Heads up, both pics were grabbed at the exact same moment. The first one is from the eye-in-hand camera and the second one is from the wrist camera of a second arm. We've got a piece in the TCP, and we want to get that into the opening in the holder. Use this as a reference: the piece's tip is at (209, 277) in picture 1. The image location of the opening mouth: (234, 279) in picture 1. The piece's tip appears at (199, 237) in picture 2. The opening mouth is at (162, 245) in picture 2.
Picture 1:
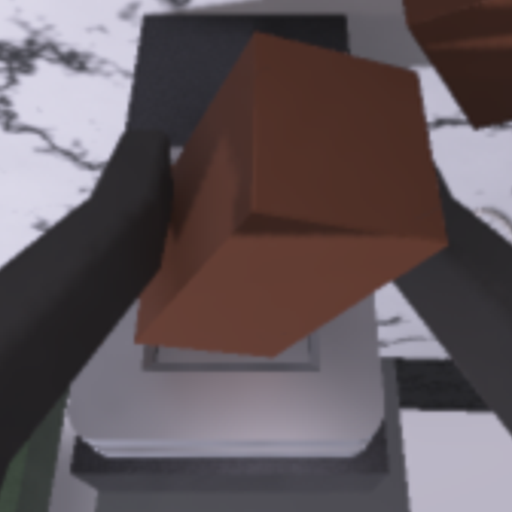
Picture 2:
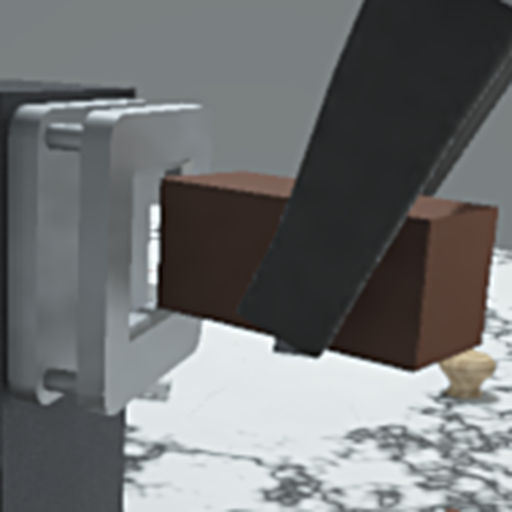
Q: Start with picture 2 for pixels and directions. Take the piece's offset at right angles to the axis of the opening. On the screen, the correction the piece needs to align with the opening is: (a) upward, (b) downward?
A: (b) downward

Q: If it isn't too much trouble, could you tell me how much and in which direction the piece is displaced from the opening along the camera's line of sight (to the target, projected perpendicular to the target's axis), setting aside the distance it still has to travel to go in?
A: 4.4 mm away from the camera

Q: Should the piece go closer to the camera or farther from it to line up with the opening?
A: Closer

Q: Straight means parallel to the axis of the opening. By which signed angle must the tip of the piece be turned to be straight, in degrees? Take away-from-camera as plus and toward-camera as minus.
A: -21°

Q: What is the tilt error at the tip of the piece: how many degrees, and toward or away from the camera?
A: 21° away from the camera

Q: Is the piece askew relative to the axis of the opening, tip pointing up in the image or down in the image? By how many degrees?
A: 4 deg up
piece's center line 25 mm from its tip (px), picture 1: (251, 232)
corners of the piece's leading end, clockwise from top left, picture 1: (152, 203), (270, 222), (270, 356), (135, 341)
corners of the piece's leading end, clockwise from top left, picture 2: (159, 179), (240, 172), (234, 288), (155, 305)
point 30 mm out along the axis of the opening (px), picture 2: (294, 260)
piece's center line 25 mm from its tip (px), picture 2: (290, 254)
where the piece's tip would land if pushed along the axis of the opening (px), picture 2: (170, 233)
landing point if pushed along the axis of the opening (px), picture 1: (211, 288)

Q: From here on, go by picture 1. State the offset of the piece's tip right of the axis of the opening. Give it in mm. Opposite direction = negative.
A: -5.1

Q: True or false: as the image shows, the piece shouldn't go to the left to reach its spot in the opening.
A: True
